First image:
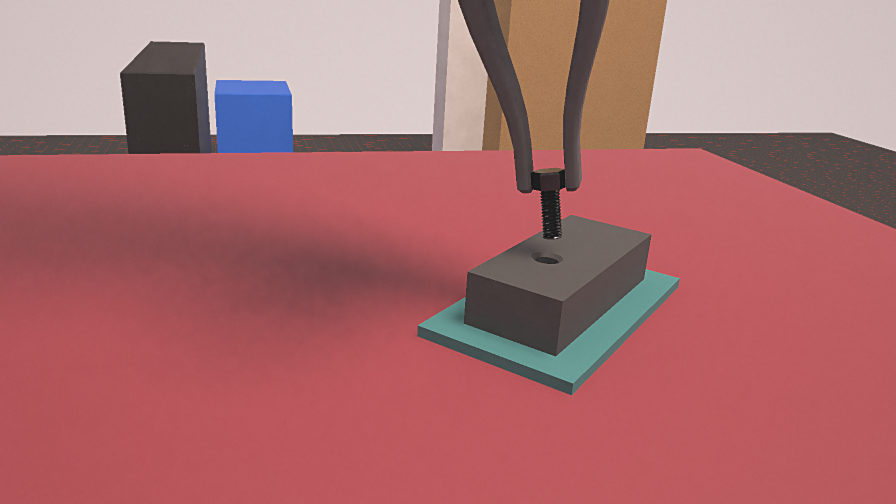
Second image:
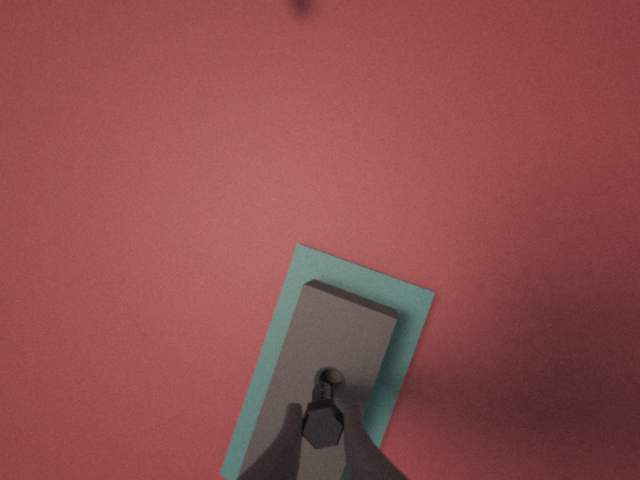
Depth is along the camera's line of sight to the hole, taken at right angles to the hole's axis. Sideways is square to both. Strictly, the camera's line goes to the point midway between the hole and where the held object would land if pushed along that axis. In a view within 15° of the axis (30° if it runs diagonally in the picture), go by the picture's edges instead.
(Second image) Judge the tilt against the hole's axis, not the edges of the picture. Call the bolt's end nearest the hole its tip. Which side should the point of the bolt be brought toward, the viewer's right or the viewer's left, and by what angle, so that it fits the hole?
The viewer's right, 11°

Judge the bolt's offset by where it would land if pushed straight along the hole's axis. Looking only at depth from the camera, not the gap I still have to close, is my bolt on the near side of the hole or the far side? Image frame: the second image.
It's on the far side.

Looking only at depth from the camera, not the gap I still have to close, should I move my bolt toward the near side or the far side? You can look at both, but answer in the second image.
Toward the near side.

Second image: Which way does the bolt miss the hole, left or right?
left

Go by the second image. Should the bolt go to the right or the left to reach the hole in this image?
The right
